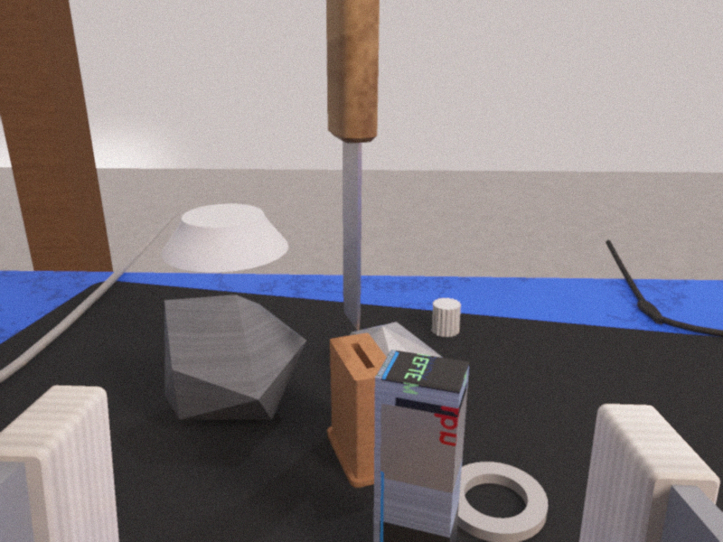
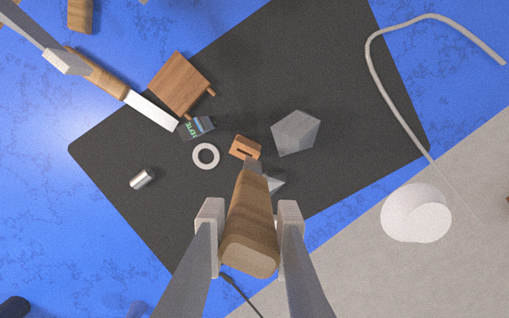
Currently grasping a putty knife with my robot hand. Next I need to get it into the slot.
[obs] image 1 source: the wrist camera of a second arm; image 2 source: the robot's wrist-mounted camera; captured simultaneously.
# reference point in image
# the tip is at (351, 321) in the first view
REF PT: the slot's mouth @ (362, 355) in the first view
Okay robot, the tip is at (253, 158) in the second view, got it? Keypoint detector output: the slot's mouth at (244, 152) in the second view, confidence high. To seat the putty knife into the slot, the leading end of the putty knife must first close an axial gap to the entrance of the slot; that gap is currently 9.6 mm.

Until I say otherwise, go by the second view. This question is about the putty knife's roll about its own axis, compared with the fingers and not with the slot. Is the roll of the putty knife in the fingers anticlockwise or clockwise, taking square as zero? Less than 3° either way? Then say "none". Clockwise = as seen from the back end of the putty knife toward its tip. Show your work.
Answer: Across its tip, its midline runs from (246, 154) to (260, 161)
Square in the fingers, that would run from (245, 158) to (260, 158)
So it's rolled about 25° clockwise
Answer: Clockwise
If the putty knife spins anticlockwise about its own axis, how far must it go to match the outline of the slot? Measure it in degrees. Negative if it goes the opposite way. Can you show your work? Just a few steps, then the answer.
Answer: Across its tip, its midline runs from (246, 154) to (260, 161)
Matched to the slot, that would run from (246, 154) to (260, 161)
So it's rolled about 0°
Answer: 0
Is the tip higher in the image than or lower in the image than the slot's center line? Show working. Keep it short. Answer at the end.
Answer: Tip at (253, 158), slot at (244, 152)
Gap along the axis ≈ 9.6 mm
Pushed straight in, it lands at (253, 156)
Its miss has a component of 3.7 px toward the bottom of the picture
Scale that way ≈ 0.84 px/mm
Offset = 3.7 / 0.84 = 4.4 mm
Answer: Lower
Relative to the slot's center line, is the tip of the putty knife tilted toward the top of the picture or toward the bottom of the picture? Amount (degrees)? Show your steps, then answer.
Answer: Tip at (253, 158)
50 mm back along its center line: (252, 171)
If it were straight, that would be at (252, 170)
The difference has a component of 0.7 px toward the bottom of the picture
At about 1.09 px/mm, that's 0.7 / 1.09 = 0.6 mm
Its back end leans asin(0.6 / 50) = 1° that way, so its tip points toward the top of the picture
Answer: Up, 1°
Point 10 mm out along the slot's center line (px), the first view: (362, 332)
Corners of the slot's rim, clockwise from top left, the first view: (350, 344), (357, 342), (375, 367), (366, 368)
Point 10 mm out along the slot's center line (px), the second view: (244, 154)
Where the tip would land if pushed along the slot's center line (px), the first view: (351, 342)
